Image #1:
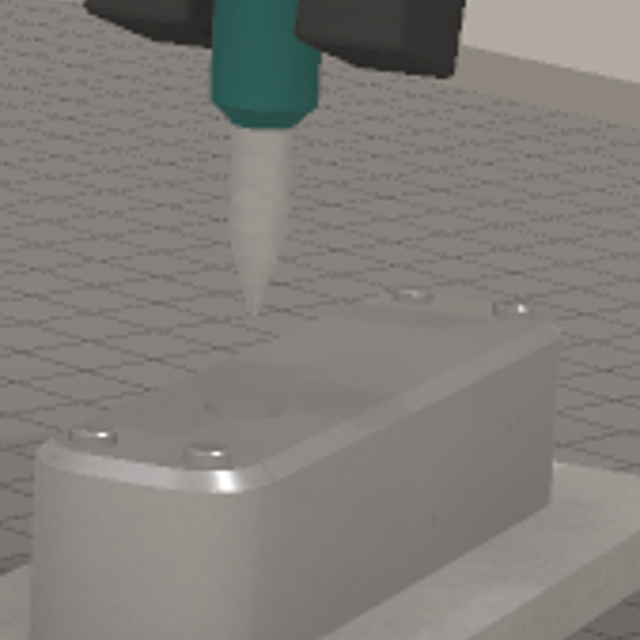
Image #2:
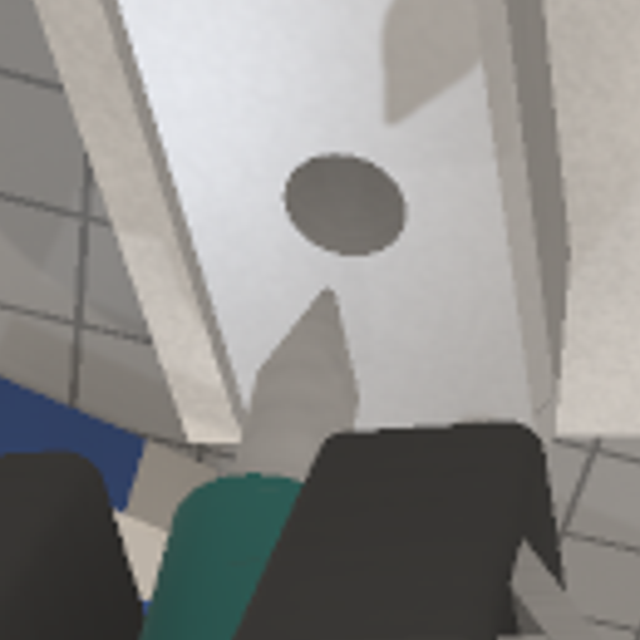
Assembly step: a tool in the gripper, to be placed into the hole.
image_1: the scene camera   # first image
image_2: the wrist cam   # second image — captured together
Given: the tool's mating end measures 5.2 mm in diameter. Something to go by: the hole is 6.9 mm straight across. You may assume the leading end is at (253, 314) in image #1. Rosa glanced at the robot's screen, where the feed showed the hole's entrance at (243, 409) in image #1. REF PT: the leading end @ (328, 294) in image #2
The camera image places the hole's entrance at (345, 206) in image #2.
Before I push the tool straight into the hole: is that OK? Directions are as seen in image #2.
Yes. It's lined up and straight, so push it straight in.
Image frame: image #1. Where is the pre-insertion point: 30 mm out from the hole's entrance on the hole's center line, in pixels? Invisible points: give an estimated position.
(259, 68)
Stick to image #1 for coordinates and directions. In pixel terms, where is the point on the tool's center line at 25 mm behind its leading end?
(267, 28)
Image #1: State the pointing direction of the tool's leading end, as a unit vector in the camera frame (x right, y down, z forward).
[-0.08, 0.94, 0.34]
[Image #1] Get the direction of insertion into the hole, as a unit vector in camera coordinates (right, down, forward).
[-0.08, 0.94, 0.34]
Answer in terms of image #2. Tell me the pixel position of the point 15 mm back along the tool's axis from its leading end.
(285, 490)
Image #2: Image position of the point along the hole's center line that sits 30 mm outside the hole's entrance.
(258, 596)
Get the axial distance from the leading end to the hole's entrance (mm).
8 mm
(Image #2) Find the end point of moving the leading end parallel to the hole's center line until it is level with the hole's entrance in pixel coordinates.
(349, 200)
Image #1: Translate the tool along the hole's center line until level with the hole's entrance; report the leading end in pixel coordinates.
(248, 409)
